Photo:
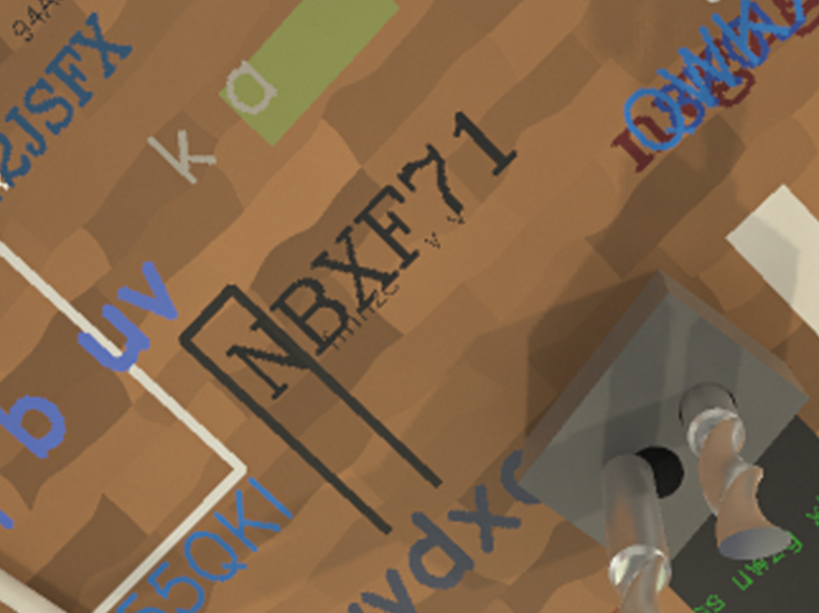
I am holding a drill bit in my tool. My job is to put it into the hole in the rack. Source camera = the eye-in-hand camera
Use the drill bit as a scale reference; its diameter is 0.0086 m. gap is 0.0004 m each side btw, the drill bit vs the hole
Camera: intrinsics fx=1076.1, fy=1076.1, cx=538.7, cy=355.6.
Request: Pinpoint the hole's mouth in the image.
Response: (655,472)
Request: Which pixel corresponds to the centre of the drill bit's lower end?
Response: (627,475)
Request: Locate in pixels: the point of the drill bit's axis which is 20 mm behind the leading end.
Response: (634,534)
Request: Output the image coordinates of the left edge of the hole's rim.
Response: (627,476)
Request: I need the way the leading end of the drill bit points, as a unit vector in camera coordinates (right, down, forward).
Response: [0.02, -0.33, 0.94]
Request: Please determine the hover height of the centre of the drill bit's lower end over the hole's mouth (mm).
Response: 1 mm
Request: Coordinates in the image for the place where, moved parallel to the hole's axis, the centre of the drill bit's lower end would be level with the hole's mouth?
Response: (626,472)
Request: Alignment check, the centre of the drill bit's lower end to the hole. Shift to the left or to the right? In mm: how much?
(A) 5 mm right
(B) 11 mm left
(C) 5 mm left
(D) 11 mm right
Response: A
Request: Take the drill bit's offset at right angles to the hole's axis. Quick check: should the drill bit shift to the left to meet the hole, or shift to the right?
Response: It should shift to the right.
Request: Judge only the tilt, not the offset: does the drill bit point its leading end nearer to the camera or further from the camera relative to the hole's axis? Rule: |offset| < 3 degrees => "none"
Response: nearer
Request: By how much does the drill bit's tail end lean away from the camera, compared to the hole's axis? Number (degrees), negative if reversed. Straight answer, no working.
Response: 5
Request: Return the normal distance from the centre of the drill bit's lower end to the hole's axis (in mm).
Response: 5 mm
